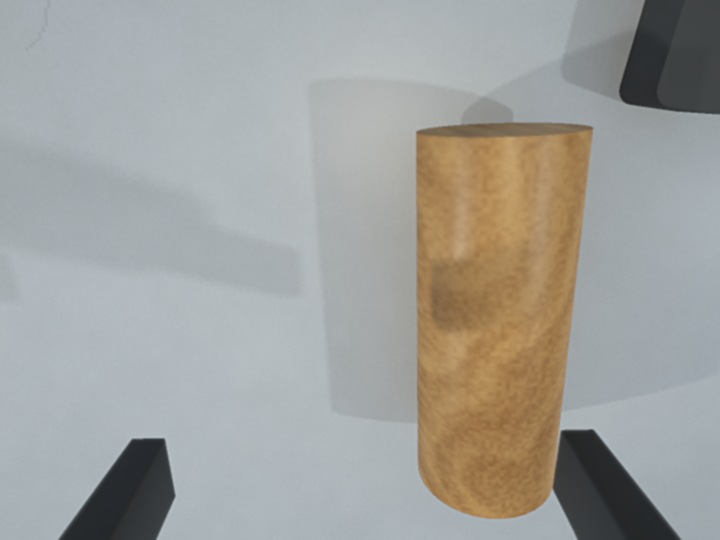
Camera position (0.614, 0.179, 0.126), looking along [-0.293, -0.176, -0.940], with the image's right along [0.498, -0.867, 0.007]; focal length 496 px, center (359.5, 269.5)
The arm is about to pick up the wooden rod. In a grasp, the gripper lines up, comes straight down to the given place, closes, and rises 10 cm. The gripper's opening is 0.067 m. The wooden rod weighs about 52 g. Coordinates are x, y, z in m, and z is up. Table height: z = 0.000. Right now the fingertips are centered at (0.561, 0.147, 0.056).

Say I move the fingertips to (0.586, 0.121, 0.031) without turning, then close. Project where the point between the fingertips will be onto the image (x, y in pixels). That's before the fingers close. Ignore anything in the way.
(522, 350)

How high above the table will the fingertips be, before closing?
0.031 m

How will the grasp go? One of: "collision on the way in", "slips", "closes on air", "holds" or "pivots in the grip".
slips

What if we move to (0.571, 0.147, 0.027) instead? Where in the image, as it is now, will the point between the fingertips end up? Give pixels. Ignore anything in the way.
(382, 342)

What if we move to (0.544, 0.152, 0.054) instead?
(294, 512)

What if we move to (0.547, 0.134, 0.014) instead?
(376, 410)

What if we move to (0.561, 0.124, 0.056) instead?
(474, 515)
